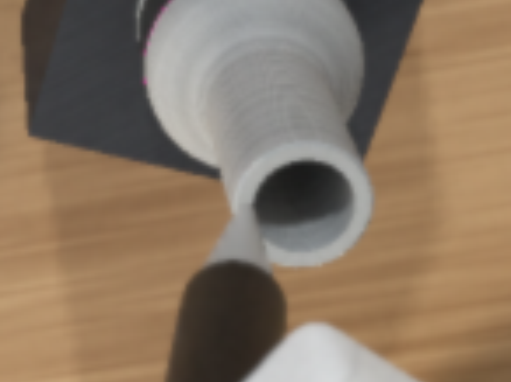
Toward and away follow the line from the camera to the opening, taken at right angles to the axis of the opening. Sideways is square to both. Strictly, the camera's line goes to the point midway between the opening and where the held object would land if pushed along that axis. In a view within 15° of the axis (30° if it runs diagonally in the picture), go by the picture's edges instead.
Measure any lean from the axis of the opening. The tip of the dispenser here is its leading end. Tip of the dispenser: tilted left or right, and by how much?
Right by 6°
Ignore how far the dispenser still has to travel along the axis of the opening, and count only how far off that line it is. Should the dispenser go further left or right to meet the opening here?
right
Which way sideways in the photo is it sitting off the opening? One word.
left
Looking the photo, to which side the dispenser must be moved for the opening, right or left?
Right
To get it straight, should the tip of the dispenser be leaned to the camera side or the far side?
Lean it 10° to the camera side.
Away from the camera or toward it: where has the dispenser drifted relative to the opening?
Toward it
